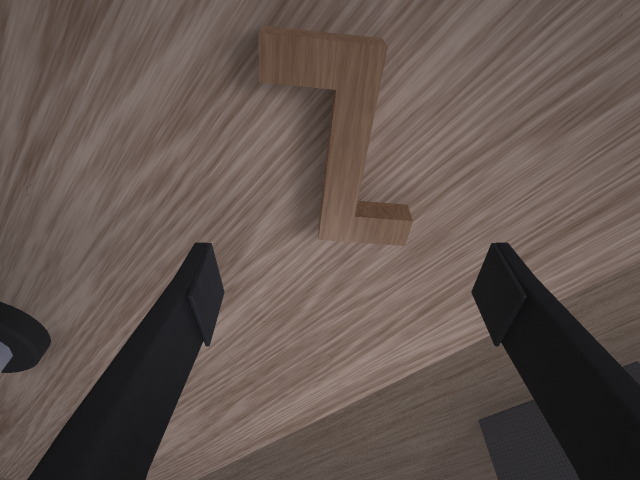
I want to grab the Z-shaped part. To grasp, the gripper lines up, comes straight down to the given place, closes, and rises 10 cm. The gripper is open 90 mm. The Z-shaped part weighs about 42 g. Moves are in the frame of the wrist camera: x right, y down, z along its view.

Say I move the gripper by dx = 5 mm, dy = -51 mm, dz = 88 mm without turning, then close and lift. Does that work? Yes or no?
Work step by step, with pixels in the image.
Open fingertips: (269, 170) and (420, 170)
Their height above the table: 6 mm
Way in: clear.
The fingers overlap it by 12 mm from their tips.
Width at the pads: 22 mm
Once gripped, the pads press on it head-on.
Weight: about 42 g
Center of mass: (345, 153), 12 mm horizontally from the middle of where it's gripped
The pads can hold that.
Answer: Yes
